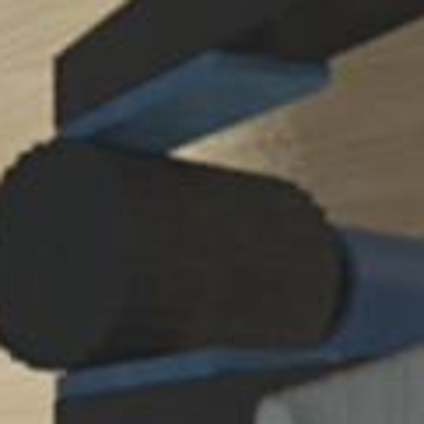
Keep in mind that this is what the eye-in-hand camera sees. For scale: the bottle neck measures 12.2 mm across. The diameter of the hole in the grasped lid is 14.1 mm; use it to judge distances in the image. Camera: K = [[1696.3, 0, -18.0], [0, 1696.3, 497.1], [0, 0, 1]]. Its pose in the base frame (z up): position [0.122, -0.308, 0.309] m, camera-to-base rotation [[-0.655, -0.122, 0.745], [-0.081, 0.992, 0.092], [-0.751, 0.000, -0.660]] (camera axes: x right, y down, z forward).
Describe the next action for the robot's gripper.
It's lined up and straight, so slide it straight on.
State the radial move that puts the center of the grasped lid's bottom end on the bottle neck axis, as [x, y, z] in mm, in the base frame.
[0.0, -0.1, 0.0]
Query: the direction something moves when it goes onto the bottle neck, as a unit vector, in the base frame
[0.00, 0.00, -1.00]
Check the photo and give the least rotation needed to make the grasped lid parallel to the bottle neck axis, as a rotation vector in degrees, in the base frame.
[0, 0, 0]
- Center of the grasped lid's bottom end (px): (254, 281)
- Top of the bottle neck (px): (303, 286)
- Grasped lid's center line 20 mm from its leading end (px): (95, 260)
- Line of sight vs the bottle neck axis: 38 degrees
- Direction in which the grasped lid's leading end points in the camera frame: [0.75, 0.00, 0.66]
